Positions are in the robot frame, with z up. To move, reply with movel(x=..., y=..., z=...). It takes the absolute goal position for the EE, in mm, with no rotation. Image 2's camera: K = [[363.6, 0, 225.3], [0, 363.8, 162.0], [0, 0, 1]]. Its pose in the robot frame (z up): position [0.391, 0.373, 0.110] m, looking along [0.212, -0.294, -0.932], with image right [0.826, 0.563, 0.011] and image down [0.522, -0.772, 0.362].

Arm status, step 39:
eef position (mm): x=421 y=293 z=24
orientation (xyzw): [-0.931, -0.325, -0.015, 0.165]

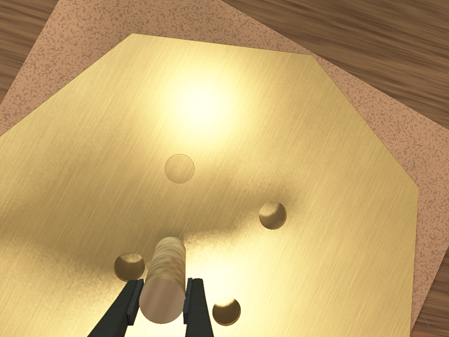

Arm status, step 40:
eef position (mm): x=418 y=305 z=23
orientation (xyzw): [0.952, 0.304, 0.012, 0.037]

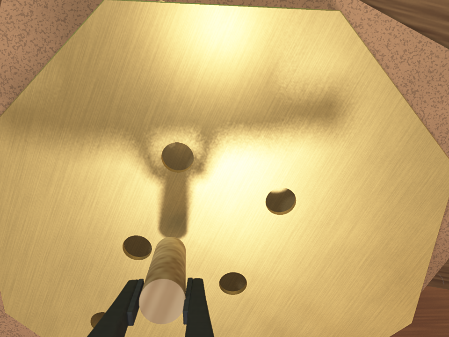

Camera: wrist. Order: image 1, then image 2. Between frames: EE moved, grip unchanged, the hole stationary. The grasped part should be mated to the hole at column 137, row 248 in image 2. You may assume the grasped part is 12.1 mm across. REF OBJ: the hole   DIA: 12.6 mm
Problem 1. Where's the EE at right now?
x=418 y=305 z=23

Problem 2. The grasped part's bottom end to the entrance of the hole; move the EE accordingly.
movel(x=408, y=291, z=12)

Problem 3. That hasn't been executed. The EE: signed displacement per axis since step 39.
x=-3 y=12 z=-1

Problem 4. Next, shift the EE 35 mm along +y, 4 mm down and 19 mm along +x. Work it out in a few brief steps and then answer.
Now at x=418 y=305 z=23
Move by x=19 y=35 z=-4
x: 418 + 19 = 437
y: 305 + 35 = 340
z: 23 - 4 = 19
Answer: movel(x=437, y=340, z=19)
